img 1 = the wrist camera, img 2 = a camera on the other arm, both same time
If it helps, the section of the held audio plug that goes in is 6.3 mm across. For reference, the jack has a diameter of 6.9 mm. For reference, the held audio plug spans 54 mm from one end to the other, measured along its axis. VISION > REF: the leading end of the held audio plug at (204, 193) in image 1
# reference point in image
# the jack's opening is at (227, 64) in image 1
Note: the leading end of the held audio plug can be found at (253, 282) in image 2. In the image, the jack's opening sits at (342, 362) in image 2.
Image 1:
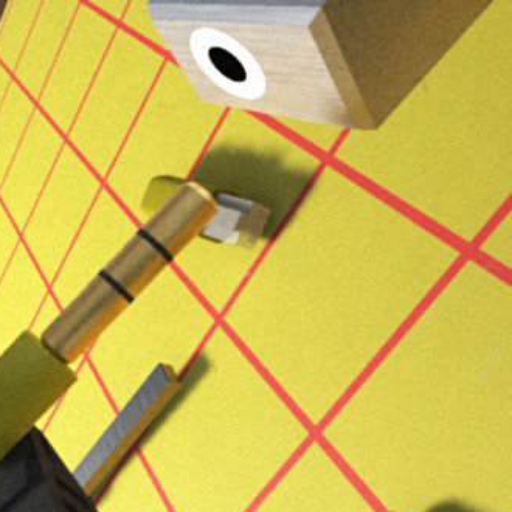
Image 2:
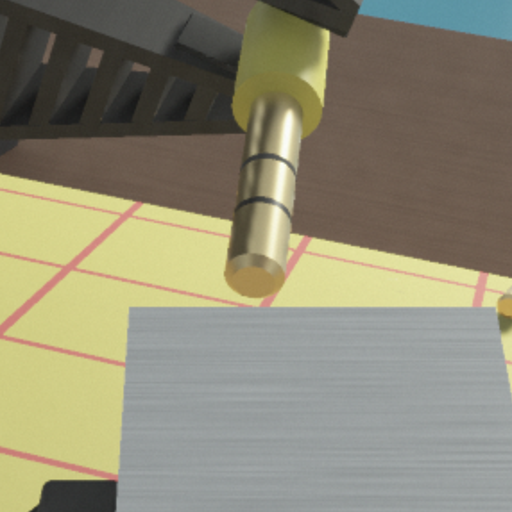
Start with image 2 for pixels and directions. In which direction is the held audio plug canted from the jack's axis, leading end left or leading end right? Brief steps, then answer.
Leading end at (253, 282)
30 mm back along its center line: (277, 108)
If it were straight, that would be at (249, 99)
The difference has a component of 26.8 px right
At about 8.5 px/mm, that's 26.8 / 8.5 = 3.2 mm
Its tail end leans asin(3.2 / 30) = 6° that way, so its leading end points left
Final answer: left
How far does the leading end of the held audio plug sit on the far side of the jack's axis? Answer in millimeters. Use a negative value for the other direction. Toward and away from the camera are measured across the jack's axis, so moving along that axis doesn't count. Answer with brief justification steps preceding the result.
Image 2: leading end at (253, 282), jack at (342, 362)
Image 1: leading end at (204, 193), jack at (227, 64)
Let g be the gap along the axis, d the offset away from image 2's camera, and s the offset to the right in image 2
s ≈ -8.2 mm
In image 2 it looks 8.7 mm out along the axis: 0.75 g - 0.66 d - 0.02 s = 8.7
In image 1 it looks 13.2 mm out along the axis: 0.91 g + 0.26 d + 0.33 s = 13.2
Solving: g = 16.0 mm, d = 5.2 mm
Final answer: 5.2
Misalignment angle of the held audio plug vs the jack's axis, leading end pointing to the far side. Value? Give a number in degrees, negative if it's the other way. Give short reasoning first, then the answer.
Leading end at (253, 282)
30 mm back along its center line: (277, 108)
If it were straight, that would be at (249, 99)
The difference has a component of 9.2 px to the far side
At about 6.57 px/mm, that's 9.2 / 6.57 = 1.4 mm
Its tail end leans asin(1.4 / 30) = 3° that way, so its leading end points to the near side
Final answer: -3
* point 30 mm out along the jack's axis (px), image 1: (81, 231)
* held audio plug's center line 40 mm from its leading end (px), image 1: (5, 402)
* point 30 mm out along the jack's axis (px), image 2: (325, 150)
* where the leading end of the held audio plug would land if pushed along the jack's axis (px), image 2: (256, 403)
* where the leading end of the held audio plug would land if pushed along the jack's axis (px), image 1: (285, 101)
